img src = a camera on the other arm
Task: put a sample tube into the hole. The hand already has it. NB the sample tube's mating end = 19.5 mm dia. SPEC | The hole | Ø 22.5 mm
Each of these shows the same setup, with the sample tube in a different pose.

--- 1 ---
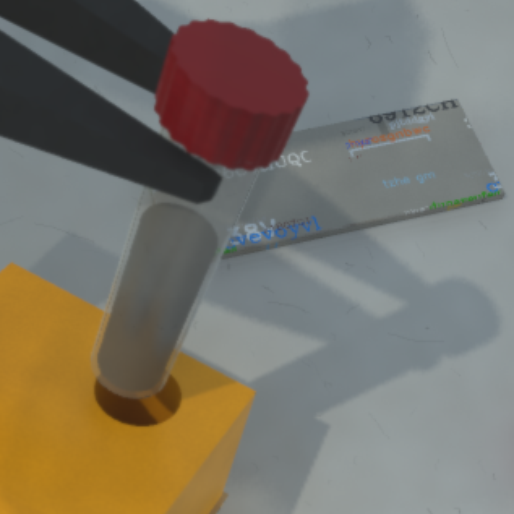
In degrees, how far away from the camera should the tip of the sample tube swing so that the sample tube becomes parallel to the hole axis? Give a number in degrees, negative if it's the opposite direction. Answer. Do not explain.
-3
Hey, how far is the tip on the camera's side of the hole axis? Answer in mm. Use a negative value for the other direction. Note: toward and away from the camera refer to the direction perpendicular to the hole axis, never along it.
-0.9
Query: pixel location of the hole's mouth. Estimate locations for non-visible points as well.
(138, 392)
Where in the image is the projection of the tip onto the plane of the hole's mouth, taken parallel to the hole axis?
(125, 387)
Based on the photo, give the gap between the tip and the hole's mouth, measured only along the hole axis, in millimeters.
6.7 mm

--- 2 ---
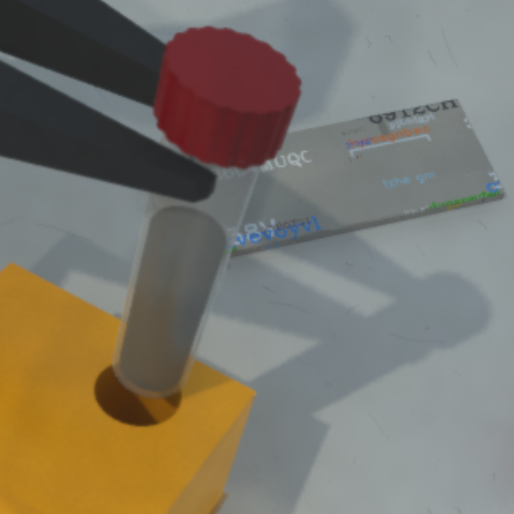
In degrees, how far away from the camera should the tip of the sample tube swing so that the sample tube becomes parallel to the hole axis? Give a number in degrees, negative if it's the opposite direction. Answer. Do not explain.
-2
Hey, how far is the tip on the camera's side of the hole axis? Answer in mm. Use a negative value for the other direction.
-5.2
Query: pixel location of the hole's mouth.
(138, 392)
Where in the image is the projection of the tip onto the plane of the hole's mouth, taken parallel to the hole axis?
(148, 379)
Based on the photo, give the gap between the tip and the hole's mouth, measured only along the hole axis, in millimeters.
3.2 mm

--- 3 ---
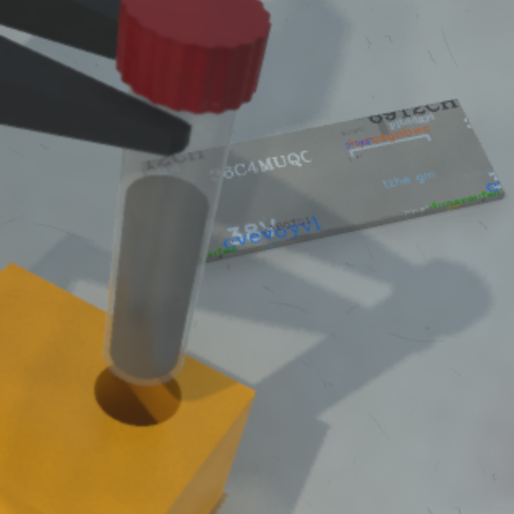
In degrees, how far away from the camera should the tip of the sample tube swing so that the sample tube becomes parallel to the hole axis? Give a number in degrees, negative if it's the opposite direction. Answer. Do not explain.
0
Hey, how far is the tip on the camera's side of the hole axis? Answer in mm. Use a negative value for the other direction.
0.0
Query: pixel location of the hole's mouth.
(138, 392)
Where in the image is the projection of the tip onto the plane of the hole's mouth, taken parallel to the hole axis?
(138, 392)
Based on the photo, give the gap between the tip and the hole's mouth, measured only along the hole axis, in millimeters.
11.9 mm

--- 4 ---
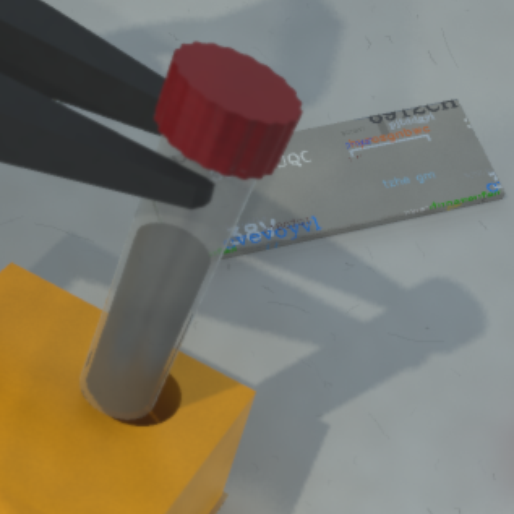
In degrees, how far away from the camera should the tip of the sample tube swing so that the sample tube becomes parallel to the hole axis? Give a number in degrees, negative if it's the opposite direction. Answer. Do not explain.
+4
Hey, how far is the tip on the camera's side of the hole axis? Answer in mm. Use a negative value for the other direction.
+3.4
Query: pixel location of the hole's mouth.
(138, 392)
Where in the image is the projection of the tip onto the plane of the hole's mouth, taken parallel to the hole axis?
(116, 399)
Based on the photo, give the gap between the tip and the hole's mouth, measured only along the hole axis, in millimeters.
2.4 mm

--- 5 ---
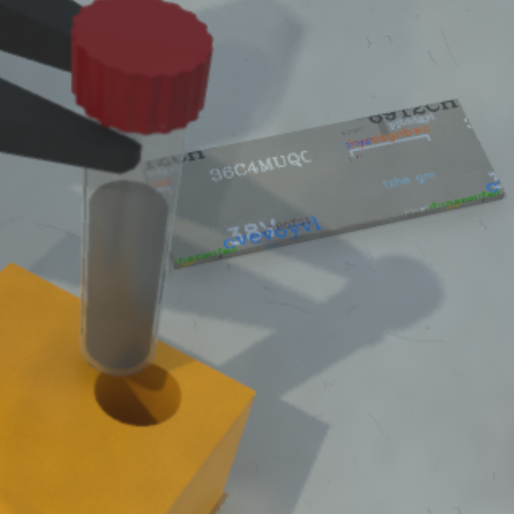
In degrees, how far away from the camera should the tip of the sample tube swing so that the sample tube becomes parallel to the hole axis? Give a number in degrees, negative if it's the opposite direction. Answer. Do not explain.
-3
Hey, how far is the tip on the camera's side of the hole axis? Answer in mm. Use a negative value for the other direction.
-10.1
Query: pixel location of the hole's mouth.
(138, 392)
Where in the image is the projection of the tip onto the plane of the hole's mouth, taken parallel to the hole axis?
(116, 360)
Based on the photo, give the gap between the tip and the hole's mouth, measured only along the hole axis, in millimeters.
4.1 mm

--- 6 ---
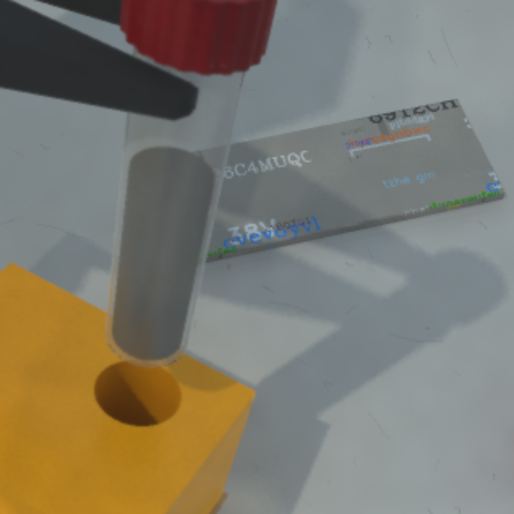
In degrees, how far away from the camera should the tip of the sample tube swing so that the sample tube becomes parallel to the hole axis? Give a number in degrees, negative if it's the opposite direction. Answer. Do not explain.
0
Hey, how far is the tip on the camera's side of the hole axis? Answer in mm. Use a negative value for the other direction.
-0.2
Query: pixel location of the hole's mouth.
(138, 392)
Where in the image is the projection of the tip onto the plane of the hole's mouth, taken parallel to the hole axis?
(138, 391)
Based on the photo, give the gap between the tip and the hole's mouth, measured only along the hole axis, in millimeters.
17.8 mm

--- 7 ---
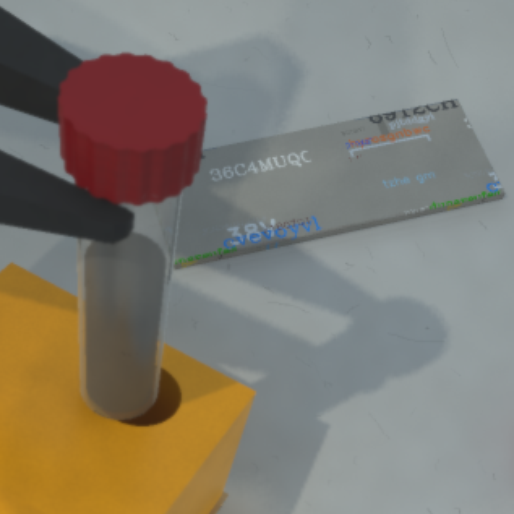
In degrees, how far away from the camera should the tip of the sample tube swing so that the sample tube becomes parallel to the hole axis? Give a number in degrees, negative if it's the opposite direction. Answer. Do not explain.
-7
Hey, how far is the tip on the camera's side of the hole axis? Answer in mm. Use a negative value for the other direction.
+1.7
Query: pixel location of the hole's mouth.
(138, 392)
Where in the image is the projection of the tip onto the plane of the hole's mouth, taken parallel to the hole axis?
(118, 394)
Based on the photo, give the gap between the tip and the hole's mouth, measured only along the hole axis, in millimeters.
1.7 mm

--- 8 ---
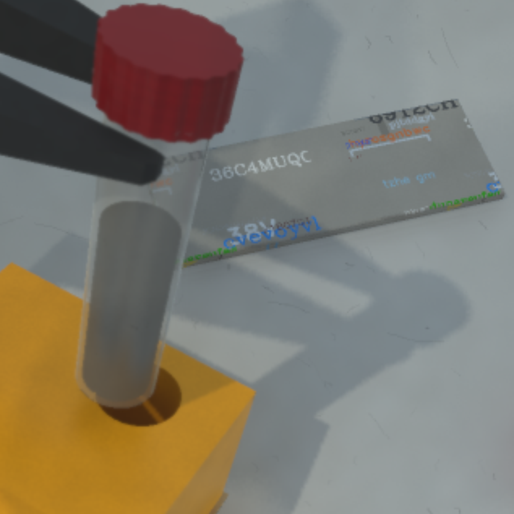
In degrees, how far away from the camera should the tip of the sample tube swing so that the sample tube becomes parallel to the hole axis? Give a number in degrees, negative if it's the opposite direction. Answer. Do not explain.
+2
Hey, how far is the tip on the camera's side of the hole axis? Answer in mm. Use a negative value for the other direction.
+4.1
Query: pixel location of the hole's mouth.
(138, 392)
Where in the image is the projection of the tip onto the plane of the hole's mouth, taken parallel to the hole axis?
(112, 400)
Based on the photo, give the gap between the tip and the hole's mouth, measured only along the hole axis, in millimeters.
7.1 mm
